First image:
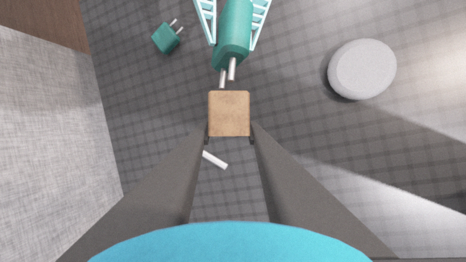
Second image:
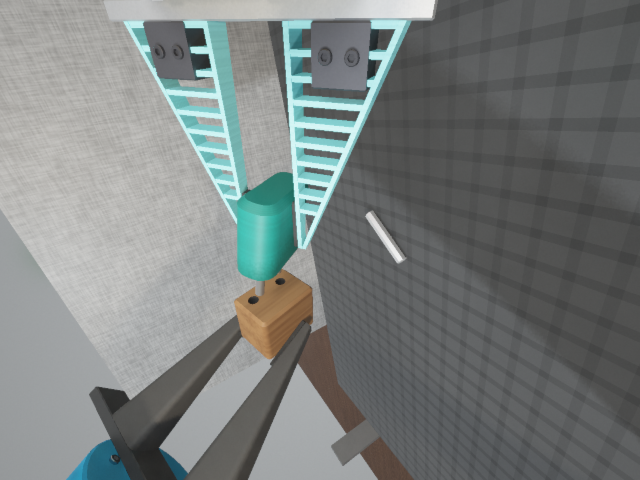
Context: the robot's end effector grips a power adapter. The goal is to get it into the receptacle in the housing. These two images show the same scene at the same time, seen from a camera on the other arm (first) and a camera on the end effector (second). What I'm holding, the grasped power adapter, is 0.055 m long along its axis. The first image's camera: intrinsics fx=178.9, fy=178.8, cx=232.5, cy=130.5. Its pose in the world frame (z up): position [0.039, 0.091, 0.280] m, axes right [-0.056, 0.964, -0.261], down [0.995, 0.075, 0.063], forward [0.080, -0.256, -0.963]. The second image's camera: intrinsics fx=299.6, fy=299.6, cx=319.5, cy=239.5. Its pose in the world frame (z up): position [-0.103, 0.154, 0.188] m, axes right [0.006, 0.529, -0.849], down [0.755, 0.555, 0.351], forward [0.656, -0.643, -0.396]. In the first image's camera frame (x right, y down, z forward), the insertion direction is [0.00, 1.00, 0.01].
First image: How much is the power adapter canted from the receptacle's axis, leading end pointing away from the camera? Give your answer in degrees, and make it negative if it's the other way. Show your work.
Leading end at (225, 85)
50 mm back along its center line: (232, 20)
If it were straight, that would be at (225, 15)
The difference has a component of 4.5 px farther from the camera
At about 0.85 px/mm, that's 4.5 / 0.85 = 5.3 mm
Its tail end leans asin(5.3 / 50) = 6° that way, so its leading end points closer to the camera
Final answer: -6
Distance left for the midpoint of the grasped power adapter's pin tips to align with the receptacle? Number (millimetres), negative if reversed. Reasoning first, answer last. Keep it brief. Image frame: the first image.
Leading end at (225, 85), receptacle at (222, 95)
Gap along the axis ≈ 7.2 mm
Pushed straight in, it lands at (225, 95)
Its miss has a component of 2.9 px right
Scale that way ≈ 1.4 px/mm
Offset = 2.9 / 1.4 = 2.1 mm
Final answer: 2.1
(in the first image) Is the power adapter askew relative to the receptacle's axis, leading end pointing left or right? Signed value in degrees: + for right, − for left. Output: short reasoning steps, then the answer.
Leading end at (225, 85)
50 mm back along its center line: (232, 20)
If it were straight, that would be at (225, 15)
The difference has a component of 7.4 px right
At about 1.37 px/mm, that's 7.4 / 1.37 = 5.4 mm
Its tail end leans asin(5.4 / 50) = 6° that way, so its leading end points left
Final answer: -6
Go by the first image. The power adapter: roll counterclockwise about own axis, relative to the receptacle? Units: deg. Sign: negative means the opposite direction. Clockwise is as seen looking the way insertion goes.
21
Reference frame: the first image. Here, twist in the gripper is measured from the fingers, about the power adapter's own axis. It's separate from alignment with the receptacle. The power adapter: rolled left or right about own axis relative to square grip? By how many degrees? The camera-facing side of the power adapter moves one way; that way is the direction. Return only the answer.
0°
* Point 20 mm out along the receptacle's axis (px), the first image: (222, 67)
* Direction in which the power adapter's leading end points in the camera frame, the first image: [-0.10, 0.99, -0.10]
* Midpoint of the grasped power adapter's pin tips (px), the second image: (269, 282)
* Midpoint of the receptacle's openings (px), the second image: (267, 290)
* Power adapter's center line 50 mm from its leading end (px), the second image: (275, 198)
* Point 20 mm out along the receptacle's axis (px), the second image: (263, 262)
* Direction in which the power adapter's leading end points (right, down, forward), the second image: [-0.15, 0.81, 0.57]
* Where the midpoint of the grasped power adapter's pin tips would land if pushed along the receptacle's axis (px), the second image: (270, 291)
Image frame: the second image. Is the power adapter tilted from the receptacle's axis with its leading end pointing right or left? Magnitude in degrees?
Left, 9°
